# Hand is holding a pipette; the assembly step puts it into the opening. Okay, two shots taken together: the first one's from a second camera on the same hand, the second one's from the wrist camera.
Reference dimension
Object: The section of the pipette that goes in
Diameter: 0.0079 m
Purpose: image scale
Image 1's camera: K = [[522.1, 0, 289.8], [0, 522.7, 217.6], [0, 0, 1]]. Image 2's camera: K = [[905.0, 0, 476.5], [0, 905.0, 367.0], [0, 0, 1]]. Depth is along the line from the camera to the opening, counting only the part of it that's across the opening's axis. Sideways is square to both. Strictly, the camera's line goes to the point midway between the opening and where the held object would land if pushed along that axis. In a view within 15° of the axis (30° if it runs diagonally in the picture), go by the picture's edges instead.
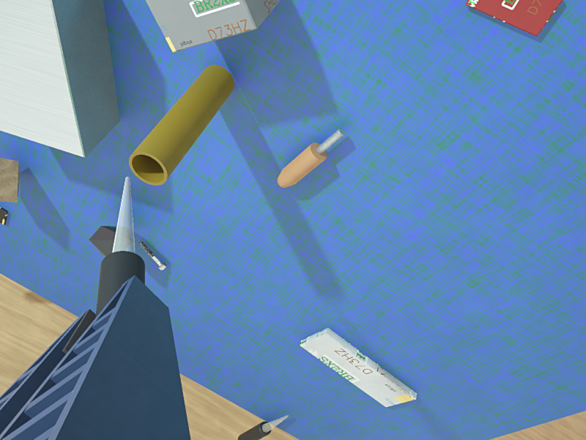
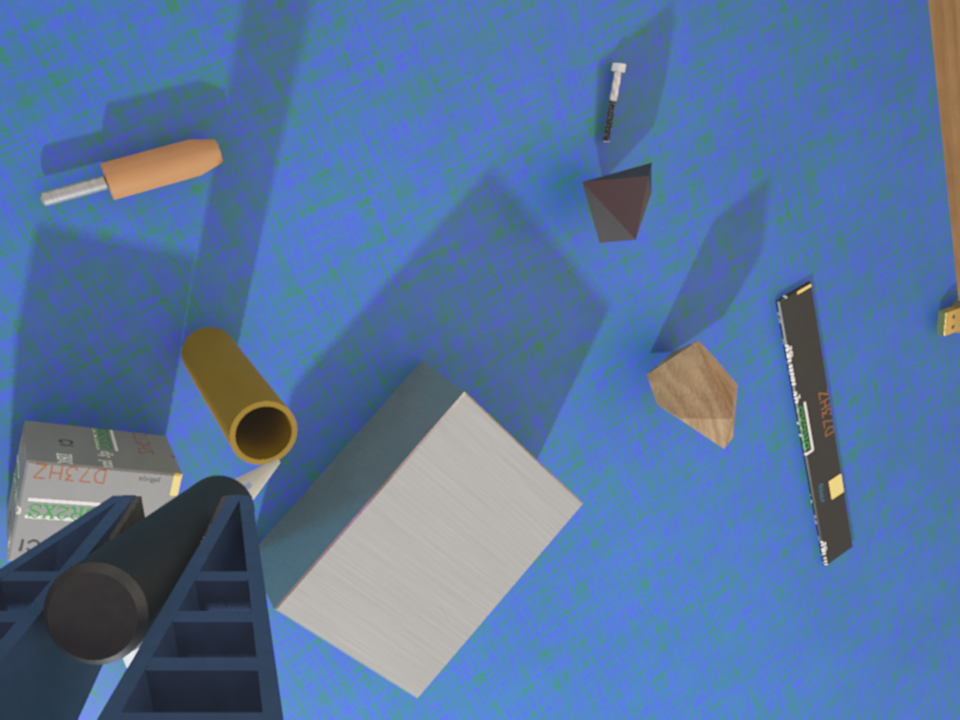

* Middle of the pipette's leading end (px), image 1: (127, 178)
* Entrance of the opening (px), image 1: (148, 168)
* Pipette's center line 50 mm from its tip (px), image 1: (123, 268)
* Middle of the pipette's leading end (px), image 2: (276, 462)
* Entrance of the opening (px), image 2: (264, 433)
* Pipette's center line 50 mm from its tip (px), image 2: (218, 511)
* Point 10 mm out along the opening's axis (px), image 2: (274, 447)
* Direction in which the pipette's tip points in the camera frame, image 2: [0.00, -0.08, 1.00]
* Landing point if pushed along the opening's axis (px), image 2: (266, 446)
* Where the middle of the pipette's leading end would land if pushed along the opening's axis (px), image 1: (140, 162)
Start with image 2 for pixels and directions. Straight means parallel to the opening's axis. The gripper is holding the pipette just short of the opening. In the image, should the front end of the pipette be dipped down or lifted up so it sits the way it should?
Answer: up
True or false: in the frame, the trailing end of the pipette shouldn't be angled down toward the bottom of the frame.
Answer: False
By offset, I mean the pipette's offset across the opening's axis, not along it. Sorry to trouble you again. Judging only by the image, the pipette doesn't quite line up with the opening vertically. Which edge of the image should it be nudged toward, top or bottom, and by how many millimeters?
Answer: Top, 3.7 mm
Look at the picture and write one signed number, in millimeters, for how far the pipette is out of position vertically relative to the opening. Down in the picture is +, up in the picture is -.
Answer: +3.7 mm
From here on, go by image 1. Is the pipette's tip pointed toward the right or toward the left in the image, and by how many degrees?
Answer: Toward the left, 19°
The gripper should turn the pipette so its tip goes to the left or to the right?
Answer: So the tip goes to the right.
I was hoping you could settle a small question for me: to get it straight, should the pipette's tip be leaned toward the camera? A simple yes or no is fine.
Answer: Yes
